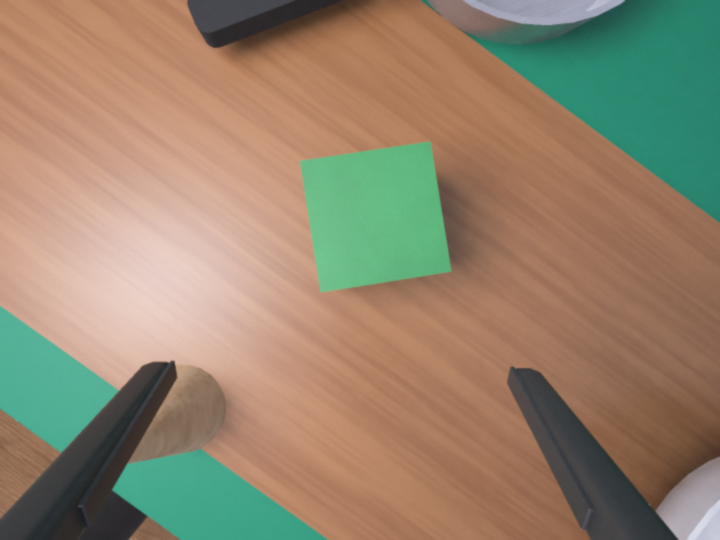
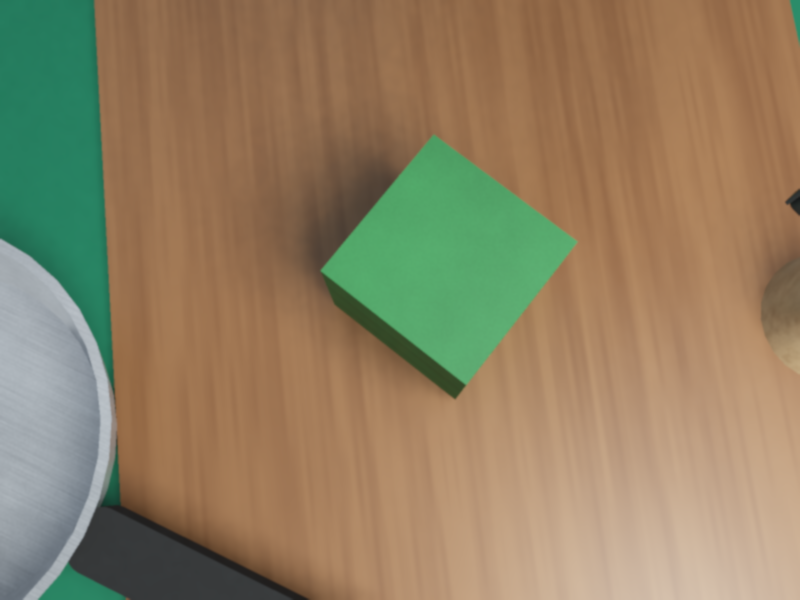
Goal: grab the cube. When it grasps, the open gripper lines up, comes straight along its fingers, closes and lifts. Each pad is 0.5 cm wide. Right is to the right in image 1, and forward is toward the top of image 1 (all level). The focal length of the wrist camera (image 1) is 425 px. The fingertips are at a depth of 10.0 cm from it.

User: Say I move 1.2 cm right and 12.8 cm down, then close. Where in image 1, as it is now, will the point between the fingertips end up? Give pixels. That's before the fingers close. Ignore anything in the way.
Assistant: (367, 316)

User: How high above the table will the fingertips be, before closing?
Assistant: 0.9 cm

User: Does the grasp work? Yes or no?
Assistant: No
